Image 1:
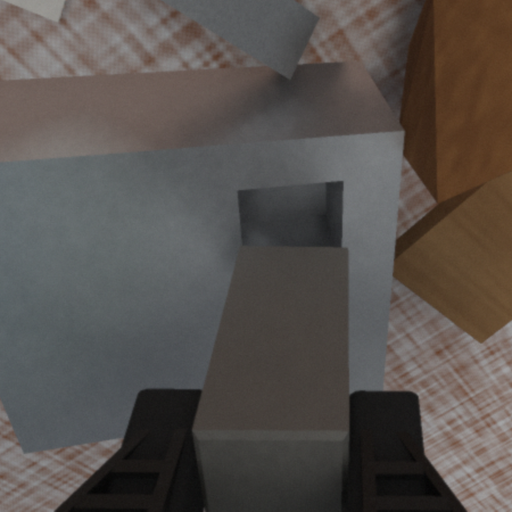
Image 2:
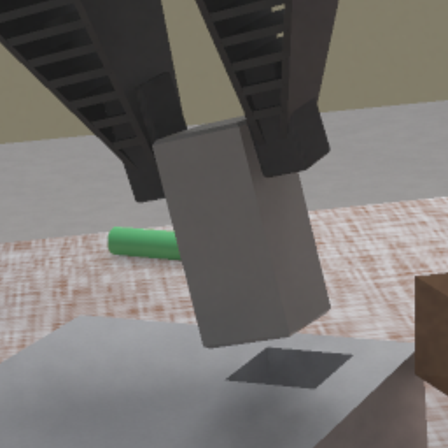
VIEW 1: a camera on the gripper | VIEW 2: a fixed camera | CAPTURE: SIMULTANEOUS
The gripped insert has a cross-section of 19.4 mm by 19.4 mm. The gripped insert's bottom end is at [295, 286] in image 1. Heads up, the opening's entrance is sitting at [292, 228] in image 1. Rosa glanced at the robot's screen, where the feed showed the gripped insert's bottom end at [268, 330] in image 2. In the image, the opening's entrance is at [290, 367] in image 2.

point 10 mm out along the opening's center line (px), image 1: [300, 260]
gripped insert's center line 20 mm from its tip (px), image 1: [287, 364]
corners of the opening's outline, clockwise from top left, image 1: [237, 190], [343, 180], [341, 262], [244, 274]
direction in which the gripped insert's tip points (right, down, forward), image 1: [-0.01, -0.51, 0.86]
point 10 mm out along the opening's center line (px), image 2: [286, 320]
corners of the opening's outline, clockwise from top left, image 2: [224, 380], [267, 346], [354, 354], [315, 389]
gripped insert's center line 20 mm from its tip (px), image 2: [244, 232]
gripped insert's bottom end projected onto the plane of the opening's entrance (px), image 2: [272, 377]
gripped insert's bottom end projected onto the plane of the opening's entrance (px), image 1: [288, 254]
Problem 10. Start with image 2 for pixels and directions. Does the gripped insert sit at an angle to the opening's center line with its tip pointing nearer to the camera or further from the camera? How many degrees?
9° nearer
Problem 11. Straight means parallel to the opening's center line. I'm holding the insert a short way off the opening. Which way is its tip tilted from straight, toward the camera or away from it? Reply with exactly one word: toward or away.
toward
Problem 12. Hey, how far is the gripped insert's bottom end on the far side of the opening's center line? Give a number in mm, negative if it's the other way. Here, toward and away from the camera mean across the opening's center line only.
-5.2
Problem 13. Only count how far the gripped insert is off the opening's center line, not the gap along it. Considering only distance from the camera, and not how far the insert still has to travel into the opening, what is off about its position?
It is too close to the camera
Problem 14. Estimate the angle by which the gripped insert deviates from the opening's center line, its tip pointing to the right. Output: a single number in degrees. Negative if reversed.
+9
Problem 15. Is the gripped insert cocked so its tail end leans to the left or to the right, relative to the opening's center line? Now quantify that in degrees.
9° left
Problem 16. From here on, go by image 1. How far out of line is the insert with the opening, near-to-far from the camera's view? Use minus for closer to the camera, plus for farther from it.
+6.1 mm
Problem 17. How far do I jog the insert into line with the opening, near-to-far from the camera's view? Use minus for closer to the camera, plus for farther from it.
-6.1 mm
